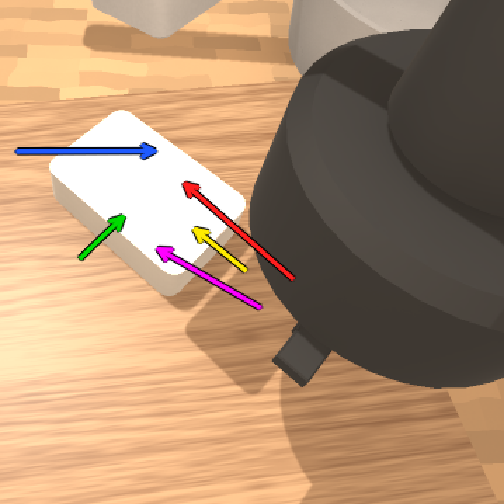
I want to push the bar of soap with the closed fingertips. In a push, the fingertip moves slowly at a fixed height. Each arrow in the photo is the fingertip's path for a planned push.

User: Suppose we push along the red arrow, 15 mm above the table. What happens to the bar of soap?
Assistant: It slides, and turns counterclockwise by about 15° (seen from above).
